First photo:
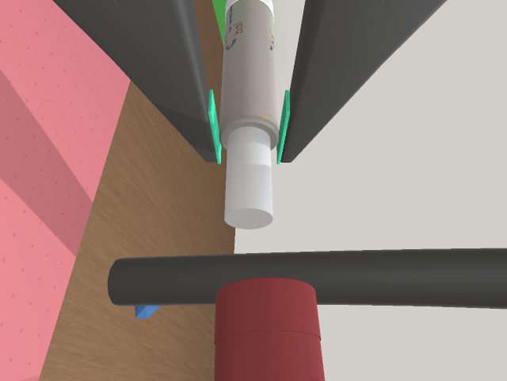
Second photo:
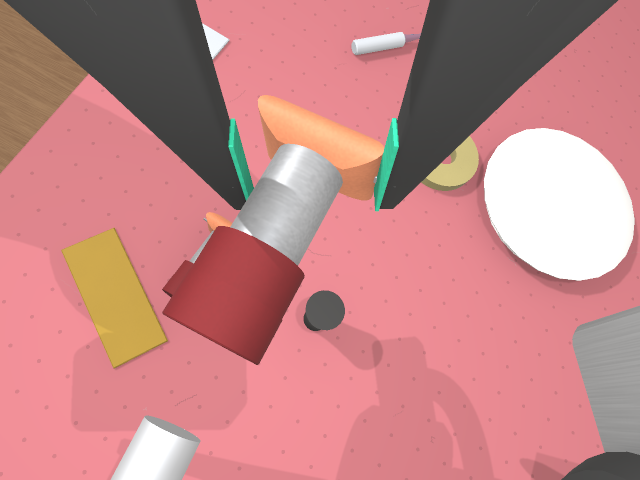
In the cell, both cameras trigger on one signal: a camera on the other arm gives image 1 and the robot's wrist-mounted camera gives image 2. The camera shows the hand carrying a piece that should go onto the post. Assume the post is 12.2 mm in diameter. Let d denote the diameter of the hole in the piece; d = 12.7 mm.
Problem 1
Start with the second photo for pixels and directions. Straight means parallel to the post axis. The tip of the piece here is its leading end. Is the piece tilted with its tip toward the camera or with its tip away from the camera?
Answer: It's tilted 2.0° with its tip away from the camera.

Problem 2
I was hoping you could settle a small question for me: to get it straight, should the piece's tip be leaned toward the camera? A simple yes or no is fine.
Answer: Yes

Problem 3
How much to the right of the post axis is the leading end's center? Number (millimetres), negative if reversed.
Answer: -1.5

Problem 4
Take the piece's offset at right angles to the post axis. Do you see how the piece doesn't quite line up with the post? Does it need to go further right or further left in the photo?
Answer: It needs to go further right.

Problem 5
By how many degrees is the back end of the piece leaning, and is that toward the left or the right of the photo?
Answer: 2.9°, toward the right.

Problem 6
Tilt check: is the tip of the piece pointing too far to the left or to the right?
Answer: left

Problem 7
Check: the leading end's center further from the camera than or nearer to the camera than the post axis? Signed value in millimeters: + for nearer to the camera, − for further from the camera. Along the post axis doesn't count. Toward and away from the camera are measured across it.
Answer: +3.6

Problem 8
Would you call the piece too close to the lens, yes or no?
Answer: Yes
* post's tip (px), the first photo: (248, 219)
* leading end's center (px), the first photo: (265, 293)
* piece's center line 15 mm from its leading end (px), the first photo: (268, 366)
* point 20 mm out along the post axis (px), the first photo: (248, 300)
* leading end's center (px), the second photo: (210, 339)
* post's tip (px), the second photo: (172, 428)
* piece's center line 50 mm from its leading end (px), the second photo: (319, 150)
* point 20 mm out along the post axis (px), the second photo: (219, 336)
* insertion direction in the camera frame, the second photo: [-0.40, 0.86, -0.33]
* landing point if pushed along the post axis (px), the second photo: (164, 428)
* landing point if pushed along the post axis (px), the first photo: (263, 220)
